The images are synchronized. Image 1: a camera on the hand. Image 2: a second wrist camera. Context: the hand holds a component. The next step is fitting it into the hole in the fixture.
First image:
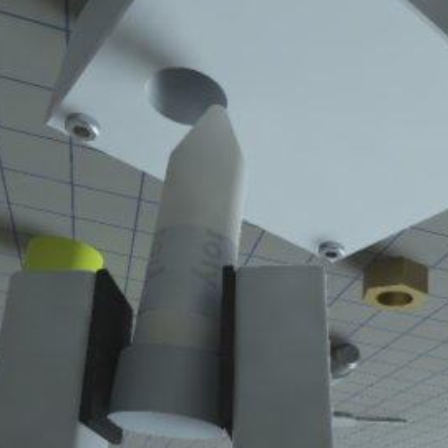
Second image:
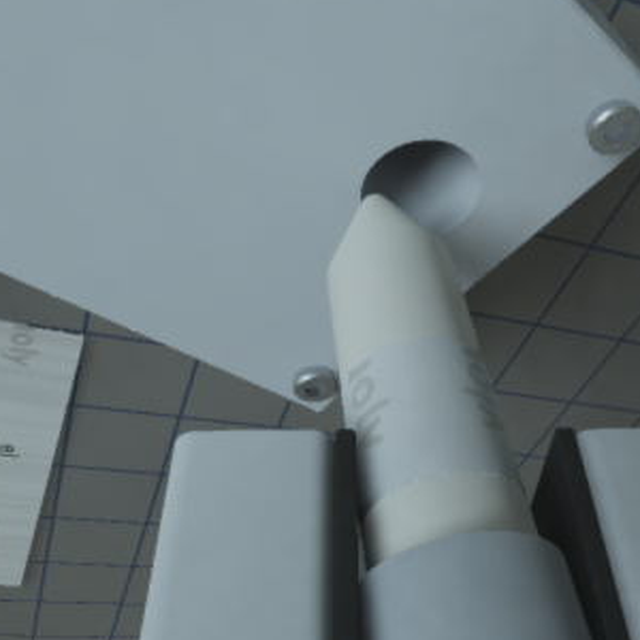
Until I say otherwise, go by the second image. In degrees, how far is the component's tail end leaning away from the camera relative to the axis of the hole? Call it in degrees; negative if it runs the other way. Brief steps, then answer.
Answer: Tip at (374, 206)
30 mm back along its center line: (424, 432)
If it were straight, that would be at (424, 432)
The difference has a component of 0.0 px nearer to the camera
At about 7.29 px/mm, that's 0.0 / 7.29 = 0.0 mm
Its tail end leans asin(0.0 / 30) = 0° that way
Answer: 0
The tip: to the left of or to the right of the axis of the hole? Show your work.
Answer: Tip at (374, 206), hole at (421, 192)
Gap along the axis ≈ 2.3 mm
Pushed straight in, it lands at (371, 193)
Its miss has a component of 47.8 px to the left
Scale that way ≈ 9.14 px/mm
Offset = 47.8 / 9.14 = 5.2 mm
Answer: Left
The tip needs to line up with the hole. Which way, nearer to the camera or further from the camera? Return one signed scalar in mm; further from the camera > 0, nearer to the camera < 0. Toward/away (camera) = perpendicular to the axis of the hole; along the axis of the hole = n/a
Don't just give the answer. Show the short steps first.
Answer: The second image: tip at (374, 206), hole at (421, 192)
The first image: tip at (217, 111), hole at (186, 98)
Let g be the gap along the axis, d the offset away from the second image's camera, and s the offset to the right in the second image
s ≈ -5.2 mm
In the second image it looks -0.1 mm out along the axis: 0.61 g + 0.79 d + 0.04 s = -0.1
In the first image it looks 0.8 mm out along the axis: 0.76 g - 0.55 d + 0.35 s = 0.8
Solving: g = 2.3 mm, d = -1.6 mm
Answer: 1.6
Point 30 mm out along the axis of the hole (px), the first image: (155, 258)
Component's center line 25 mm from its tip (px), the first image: (195, 244)
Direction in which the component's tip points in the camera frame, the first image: [0.09, -0.91, 0.41]
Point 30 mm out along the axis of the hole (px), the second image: (484, 406)
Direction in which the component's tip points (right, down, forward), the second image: [-0.14, -0.71, 0.69]
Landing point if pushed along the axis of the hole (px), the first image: (219, 100)
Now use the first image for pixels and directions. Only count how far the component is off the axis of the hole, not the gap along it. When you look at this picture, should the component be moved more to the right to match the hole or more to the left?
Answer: left
